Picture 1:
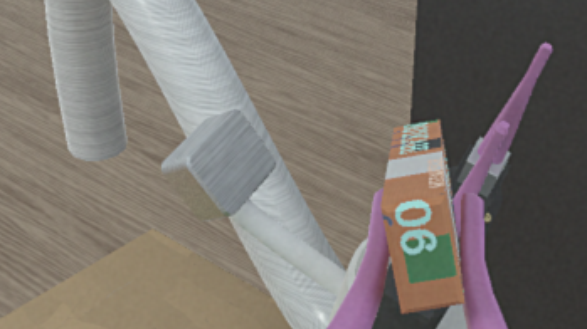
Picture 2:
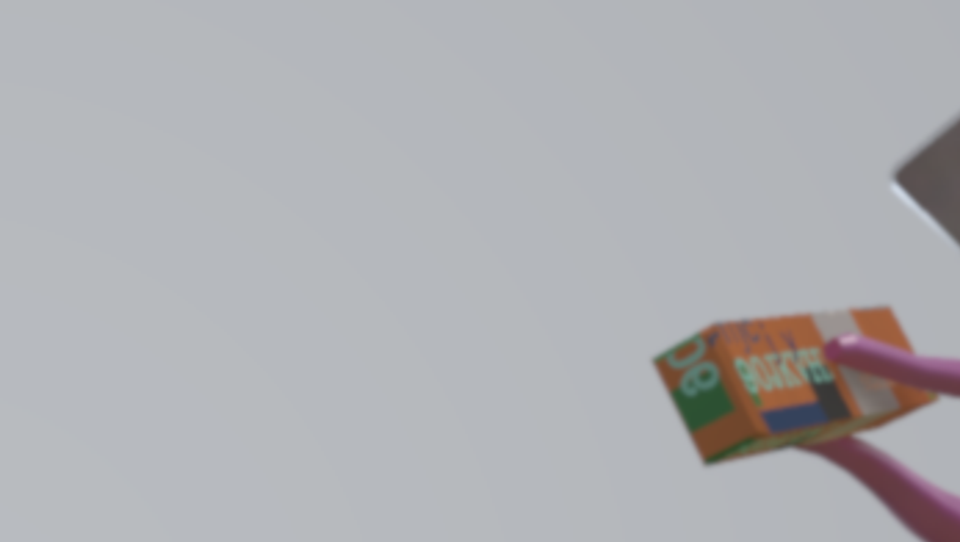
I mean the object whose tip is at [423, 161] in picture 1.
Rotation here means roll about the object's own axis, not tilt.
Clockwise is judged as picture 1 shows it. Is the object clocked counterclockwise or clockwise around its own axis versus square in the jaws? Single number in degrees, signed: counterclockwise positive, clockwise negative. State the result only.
+14
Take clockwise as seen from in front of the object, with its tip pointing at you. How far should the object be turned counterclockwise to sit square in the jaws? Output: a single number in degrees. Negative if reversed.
+14
